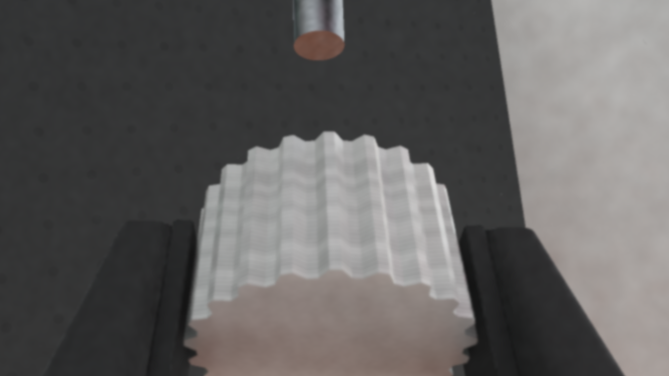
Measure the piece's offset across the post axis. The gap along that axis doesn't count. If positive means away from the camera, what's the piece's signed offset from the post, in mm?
-1.5 mm
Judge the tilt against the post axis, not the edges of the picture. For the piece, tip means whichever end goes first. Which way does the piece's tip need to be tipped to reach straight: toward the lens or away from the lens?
Toward the lens, by 20.1°.
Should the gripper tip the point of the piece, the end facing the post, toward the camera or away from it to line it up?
Toward the camera
